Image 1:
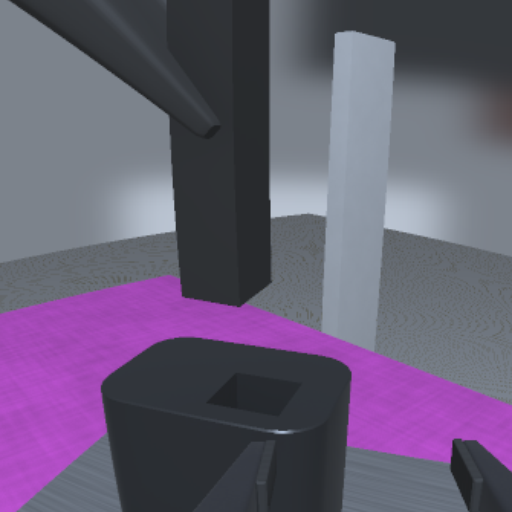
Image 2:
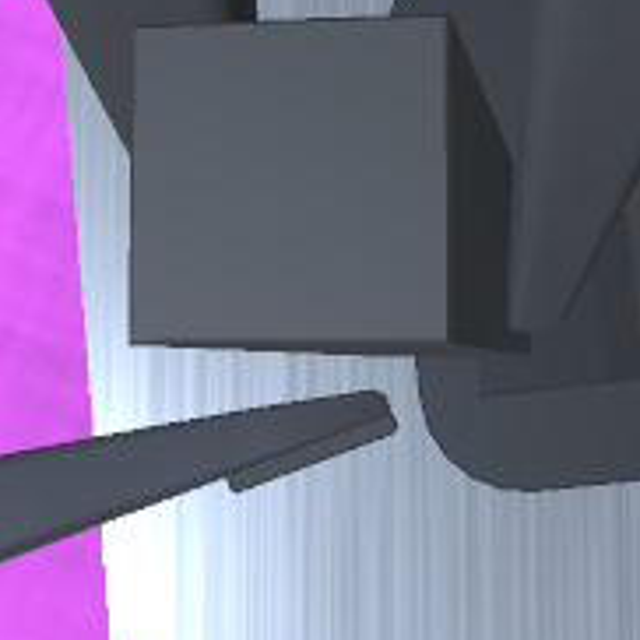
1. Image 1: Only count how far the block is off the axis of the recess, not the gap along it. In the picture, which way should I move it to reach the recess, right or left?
right
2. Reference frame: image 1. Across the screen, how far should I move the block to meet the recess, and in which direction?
7 mm to the right
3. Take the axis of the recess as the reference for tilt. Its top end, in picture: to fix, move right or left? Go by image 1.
right
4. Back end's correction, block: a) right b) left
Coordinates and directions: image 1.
a
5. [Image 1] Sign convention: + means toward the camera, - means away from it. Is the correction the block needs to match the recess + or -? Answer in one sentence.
The correction is -.
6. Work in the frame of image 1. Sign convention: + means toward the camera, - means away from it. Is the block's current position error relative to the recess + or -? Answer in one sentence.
The error is +.
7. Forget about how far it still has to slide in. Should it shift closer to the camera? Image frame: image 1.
No
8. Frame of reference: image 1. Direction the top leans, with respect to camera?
Toward the camera.
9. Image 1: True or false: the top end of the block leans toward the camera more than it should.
True
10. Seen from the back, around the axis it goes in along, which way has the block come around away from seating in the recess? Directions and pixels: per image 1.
Clockwise
